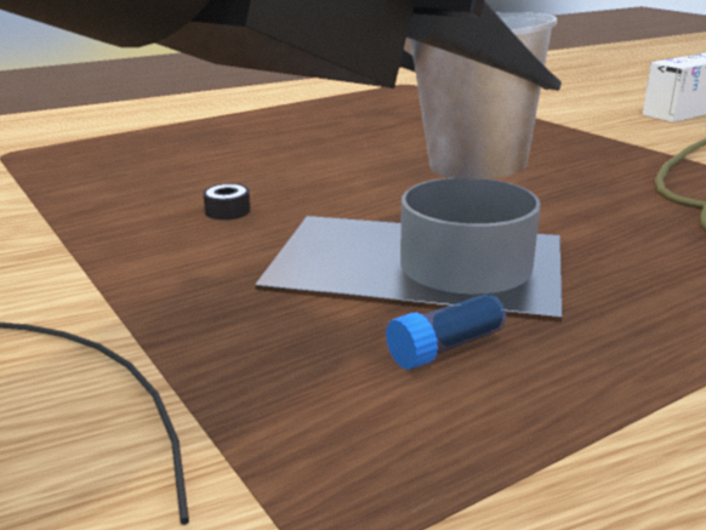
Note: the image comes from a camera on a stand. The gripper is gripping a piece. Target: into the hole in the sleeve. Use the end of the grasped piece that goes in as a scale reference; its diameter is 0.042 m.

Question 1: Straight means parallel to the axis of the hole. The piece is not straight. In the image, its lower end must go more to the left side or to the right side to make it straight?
left
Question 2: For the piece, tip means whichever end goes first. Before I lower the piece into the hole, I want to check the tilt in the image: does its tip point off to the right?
Yes
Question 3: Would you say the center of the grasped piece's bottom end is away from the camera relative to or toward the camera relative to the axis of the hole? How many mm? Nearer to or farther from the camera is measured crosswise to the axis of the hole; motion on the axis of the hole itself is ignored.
Away, 12.5 mm
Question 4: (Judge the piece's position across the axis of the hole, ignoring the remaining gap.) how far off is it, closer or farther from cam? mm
farther, 12.5 mm
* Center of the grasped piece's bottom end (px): [477, 164]
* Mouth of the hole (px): [469, 199]
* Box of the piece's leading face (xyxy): [429, 151, 526, 179]
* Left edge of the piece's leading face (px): [430, 165]
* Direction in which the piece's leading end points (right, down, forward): [0.09, 0.90, 0.42]
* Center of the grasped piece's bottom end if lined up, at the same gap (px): [471, 173]
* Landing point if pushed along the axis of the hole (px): [476, 189]
